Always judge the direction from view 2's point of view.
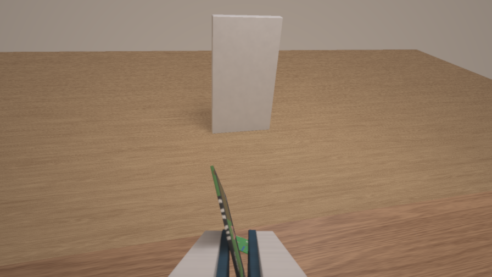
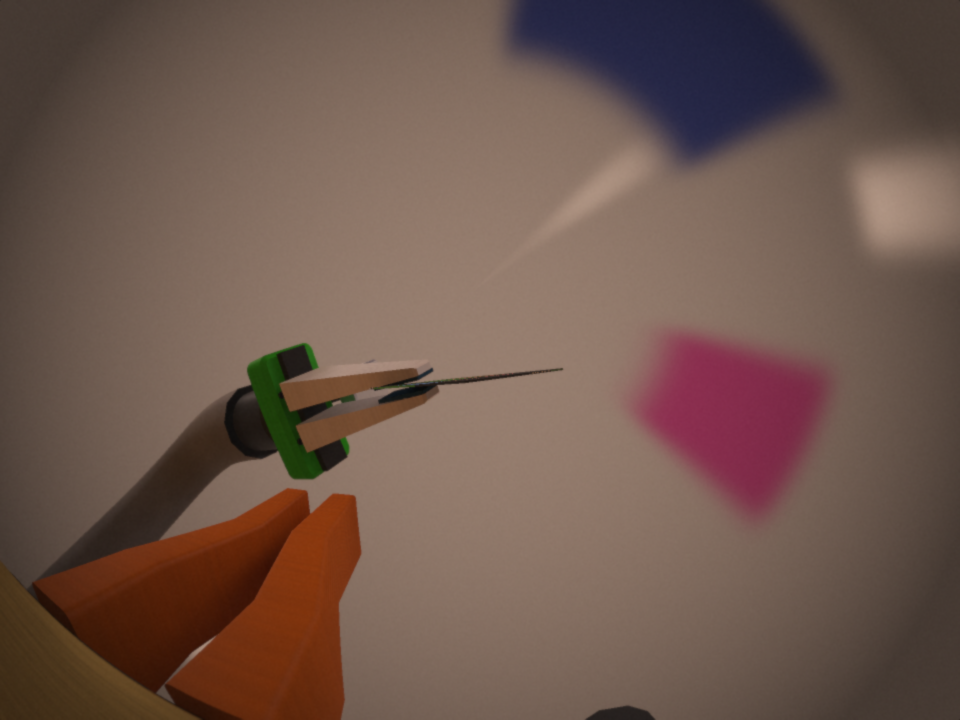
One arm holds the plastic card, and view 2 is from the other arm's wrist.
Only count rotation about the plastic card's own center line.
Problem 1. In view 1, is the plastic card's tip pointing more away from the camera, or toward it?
Away
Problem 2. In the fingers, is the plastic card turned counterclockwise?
No
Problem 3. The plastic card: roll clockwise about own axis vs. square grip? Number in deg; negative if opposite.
16
